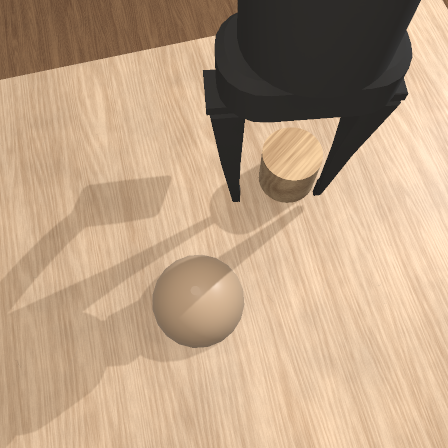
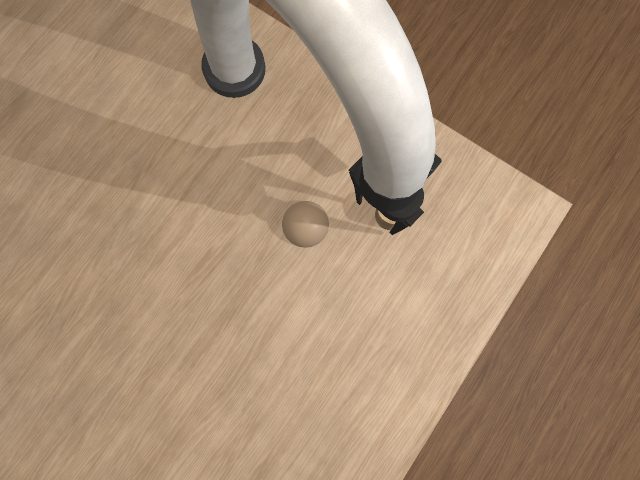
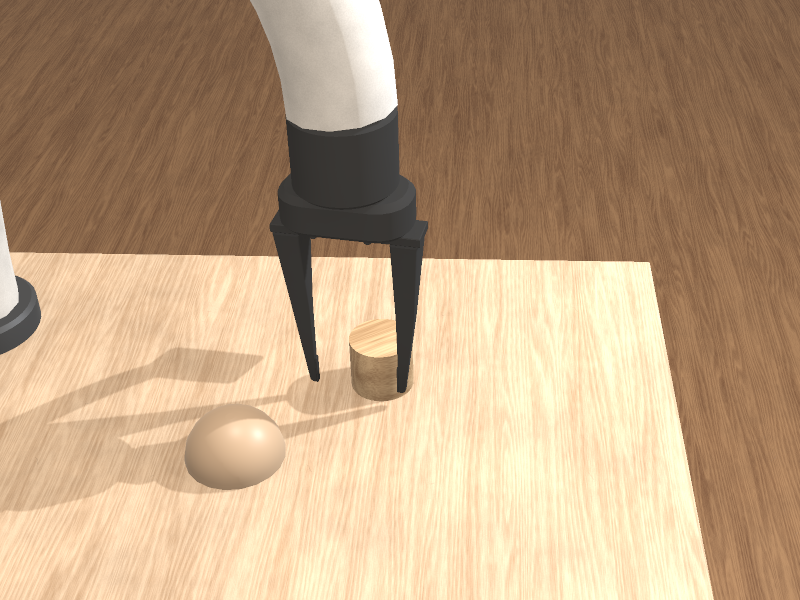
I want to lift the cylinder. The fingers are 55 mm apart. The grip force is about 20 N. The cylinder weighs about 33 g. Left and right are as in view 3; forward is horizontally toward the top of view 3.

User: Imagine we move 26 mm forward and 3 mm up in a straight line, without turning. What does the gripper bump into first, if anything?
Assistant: The cylinder
